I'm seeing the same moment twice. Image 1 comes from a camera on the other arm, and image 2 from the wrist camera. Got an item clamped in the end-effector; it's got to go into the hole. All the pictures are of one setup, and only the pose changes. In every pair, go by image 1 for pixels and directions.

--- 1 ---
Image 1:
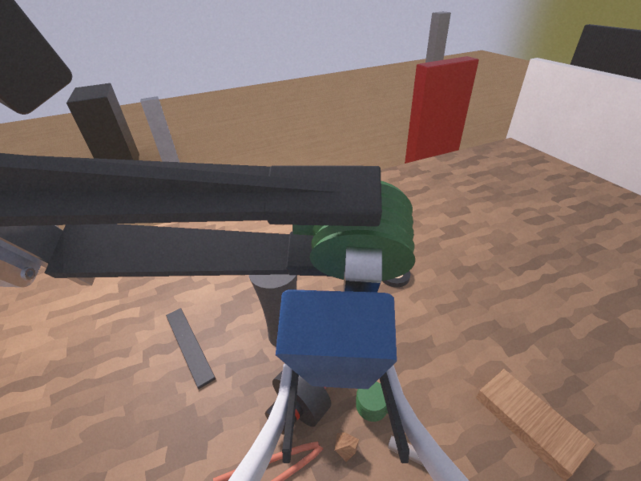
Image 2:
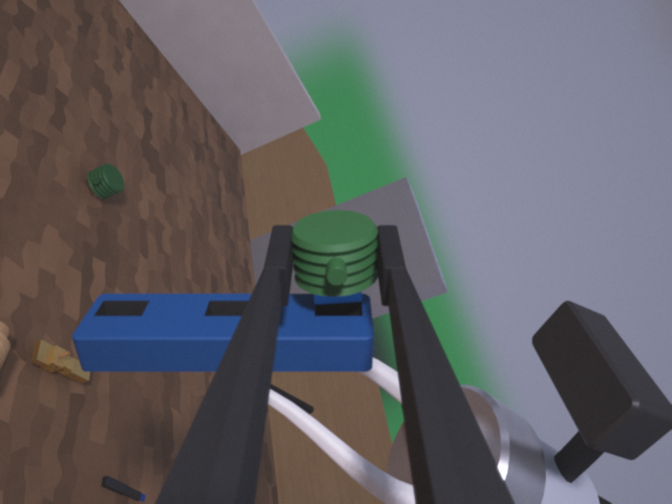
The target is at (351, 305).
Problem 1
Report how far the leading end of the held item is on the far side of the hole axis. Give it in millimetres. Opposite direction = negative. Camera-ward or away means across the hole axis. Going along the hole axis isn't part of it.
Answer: 0.4
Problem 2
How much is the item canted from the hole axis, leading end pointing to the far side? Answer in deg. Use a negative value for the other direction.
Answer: -3
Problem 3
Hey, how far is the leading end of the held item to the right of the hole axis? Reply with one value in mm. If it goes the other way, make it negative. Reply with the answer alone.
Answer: 2.7
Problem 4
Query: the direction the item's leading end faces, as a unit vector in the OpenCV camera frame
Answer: [-0.09, 0.87, -0.49]
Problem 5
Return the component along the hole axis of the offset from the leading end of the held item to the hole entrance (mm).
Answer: 3.7

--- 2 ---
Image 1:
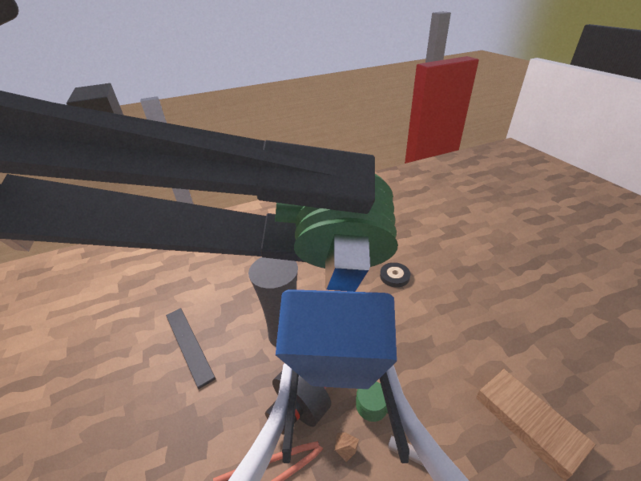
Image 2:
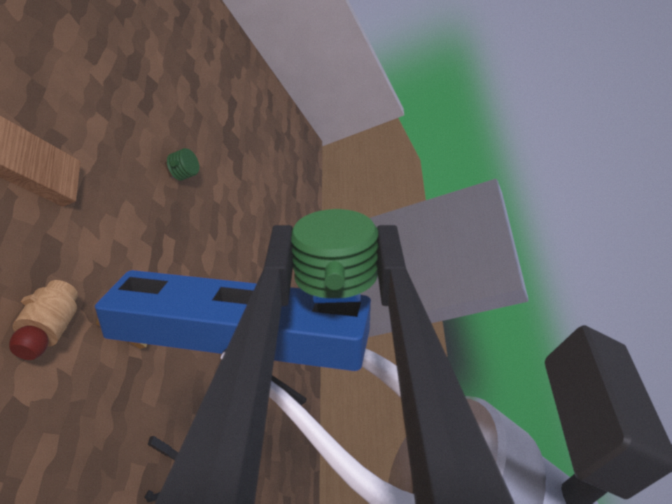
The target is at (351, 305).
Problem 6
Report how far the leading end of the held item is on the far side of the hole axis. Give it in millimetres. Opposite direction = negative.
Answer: -0.4
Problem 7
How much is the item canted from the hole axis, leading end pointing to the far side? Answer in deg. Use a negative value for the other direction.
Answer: -2
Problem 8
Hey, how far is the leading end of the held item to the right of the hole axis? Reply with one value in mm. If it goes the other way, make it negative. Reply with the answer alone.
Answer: -1.6
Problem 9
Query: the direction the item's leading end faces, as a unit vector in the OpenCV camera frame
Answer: [-0.02, 0.88, -0.48]
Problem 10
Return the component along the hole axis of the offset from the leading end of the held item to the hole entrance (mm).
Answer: 7.1

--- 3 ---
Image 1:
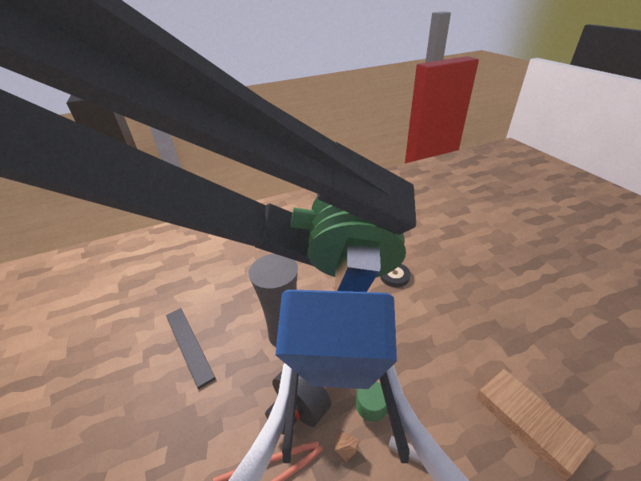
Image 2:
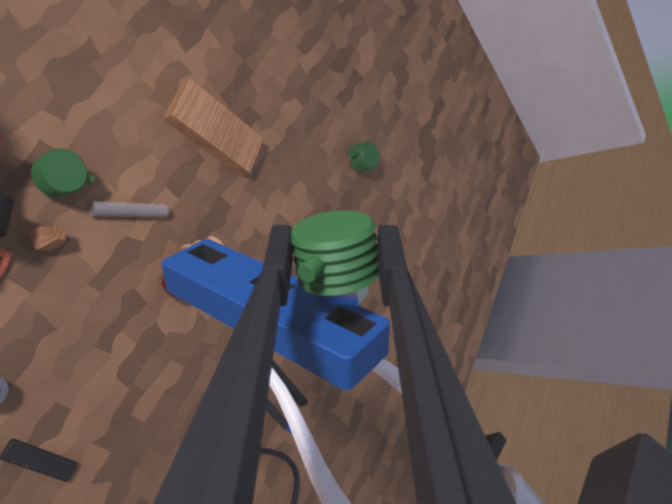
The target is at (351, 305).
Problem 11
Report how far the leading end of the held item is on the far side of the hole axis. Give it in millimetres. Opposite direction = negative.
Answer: 4.9
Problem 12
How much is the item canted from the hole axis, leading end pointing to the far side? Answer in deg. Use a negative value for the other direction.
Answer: -9
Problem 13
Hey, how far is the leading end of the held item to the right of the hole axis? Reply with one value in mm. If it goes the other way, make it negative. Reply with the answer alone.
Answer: 1.4
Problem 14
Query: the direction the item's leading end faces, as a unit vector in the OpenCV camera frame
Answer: [-0.05, 0.81, -0.59]
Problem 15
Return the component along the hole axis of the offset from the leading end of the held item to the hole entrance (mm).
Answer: 8.3

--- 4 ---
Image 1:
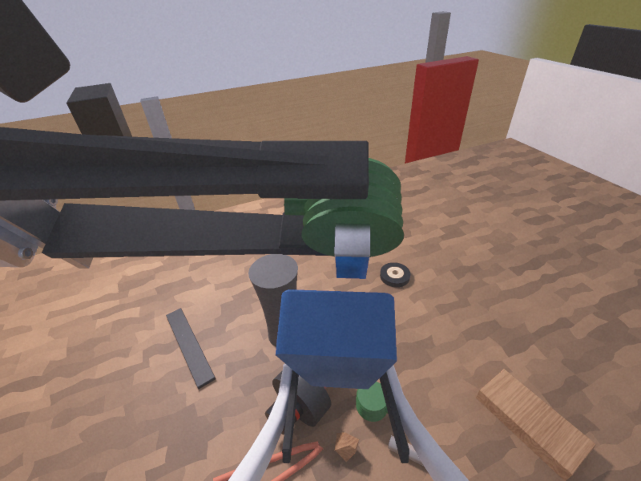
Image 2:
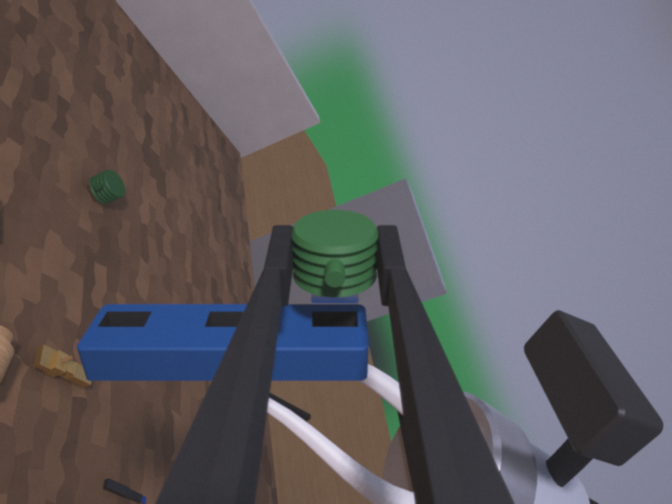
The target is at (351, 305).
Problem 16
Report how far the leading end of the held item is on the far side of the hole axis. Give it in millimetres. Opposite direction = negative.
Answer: 0.0
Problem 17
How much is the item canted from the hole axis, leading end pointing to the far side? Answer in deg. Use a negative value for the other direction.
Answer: 0
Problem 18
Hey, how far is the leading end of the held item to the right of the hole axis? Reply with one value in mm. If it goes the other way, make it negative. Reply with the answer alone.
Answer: 0.0
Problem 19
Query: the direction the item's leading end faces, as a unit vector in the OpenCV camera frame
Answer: [-0.05, 0.89, -0.45]
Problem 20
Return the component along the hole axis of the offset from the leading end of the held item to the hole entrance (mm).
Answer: 11.2

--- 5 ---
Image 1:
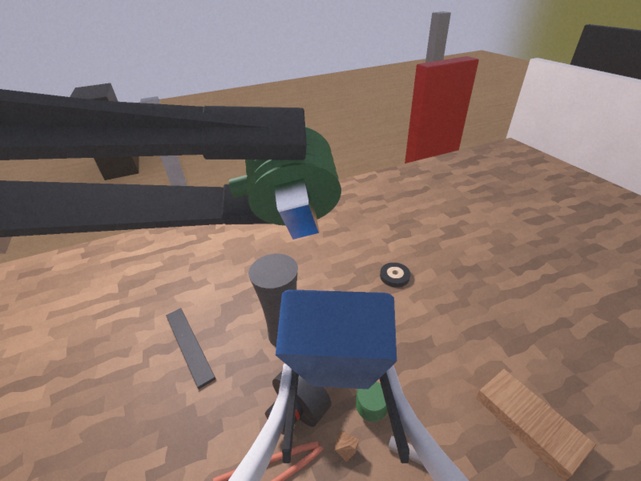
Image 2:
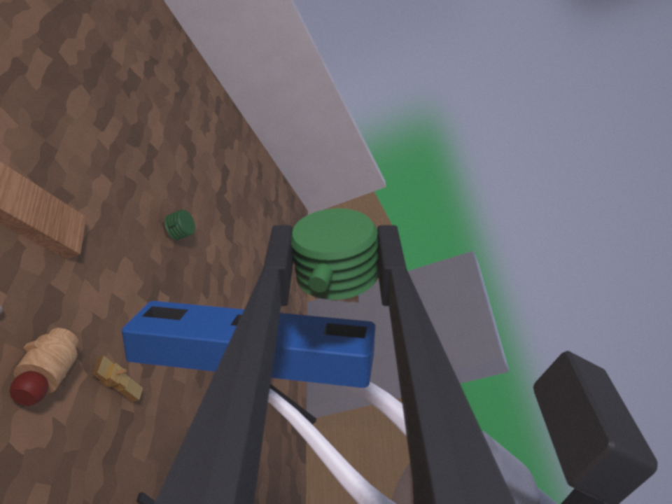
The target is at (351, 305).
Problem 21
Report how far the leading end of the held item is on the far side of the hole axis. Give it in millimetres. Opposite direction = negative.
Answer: 2.0
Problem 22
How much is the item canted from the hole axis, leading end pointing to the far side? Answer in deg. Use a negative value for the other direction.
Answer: -5
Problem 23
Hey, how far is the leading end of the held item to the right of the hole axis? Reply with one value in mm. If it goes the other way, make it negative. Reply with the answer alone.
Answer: -16.8
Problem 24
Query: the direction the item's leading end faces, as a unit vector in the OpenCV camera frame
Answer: [0.17, 0.84, -0.51]
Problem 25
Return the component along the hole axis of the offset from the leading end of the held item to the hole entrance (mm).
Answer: 26.9

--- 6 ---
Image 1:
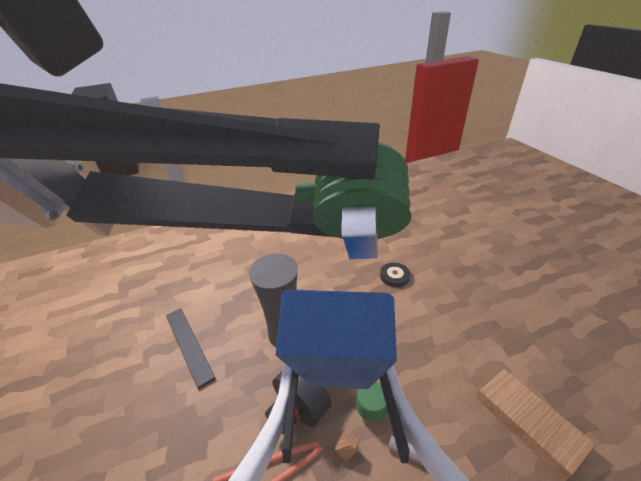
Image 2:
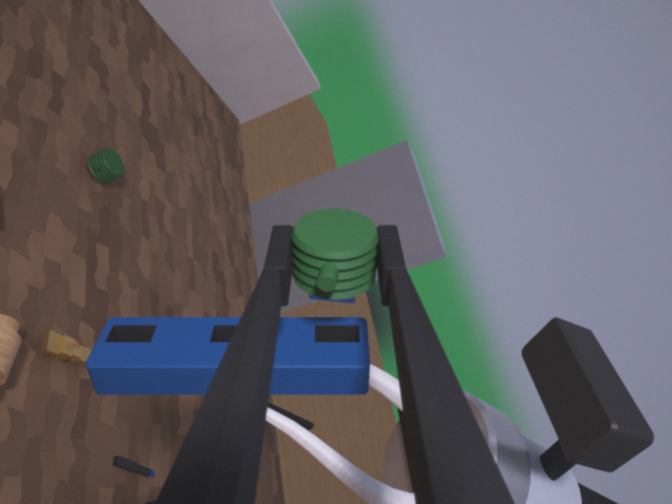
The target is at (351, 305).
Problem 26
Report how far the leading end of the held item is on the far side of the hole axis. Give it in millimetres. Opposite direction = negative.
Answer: 1.5
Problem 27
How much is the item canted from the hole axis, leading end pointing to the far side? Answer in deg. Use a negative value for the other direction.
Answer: 1
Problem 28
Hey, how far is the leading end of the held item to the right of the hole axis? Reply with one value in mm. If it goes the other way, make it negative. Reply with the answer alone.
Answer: 2.9
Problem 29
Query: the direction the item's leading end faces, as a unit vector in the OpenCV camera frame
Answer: [-0.05, 0.90, -0.42]
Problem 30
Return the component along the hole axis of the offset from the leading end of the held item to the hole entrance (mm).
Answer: 18.6
